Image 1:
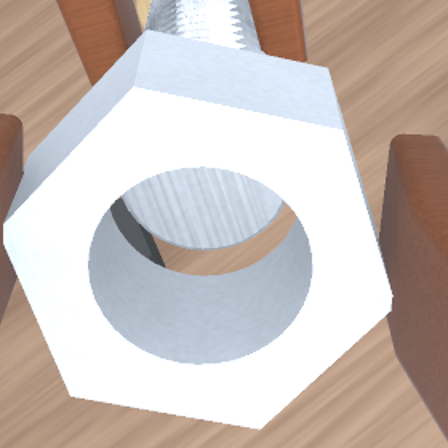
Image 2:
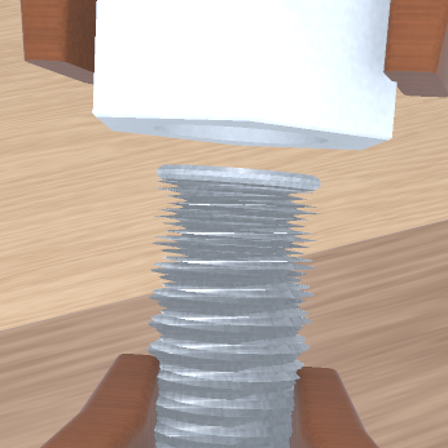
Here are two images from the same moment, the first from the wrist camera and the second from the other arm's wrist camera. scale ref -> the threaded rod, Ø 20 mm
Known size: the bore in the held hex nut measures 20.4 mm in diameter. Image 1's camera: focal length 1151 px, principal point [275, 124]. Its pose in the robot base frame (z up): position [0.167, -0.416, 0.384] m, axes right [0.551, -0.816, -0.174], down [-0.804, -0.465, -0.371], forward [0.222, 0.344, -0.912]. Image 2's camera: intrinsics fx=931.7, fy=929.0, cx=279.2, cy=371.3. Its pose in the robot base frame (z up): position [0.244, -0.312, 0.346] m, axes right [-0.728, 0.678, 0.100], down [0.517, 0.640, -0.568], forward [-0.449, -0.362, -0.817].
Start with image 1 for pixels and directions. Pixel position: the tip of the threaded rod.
[204, 174]

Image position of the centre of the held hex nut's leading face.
[204, 190]

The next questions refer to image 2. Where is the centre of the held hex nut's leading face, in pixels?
[241, 135]

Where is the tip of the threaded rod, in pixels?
[239, 171]

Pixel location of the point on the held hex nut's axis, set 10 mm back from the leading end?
[246, 45]

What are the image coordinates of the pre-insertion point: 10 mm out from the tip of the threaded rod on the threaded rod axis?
[244, 83]

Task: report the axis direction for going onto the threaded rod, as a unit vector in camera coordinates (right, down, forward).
[-0.07, 0.98, 0.17]

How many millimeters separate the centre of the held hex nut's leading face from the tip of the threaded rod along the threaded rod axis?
4 mm

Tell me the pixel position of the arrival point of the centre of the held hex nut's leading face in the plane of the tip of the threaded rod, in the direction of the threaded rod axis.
[238, 171]

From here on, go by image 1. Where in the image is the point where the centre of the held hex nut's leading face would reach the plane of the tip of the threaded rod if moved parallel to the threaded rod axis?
[205, 173]
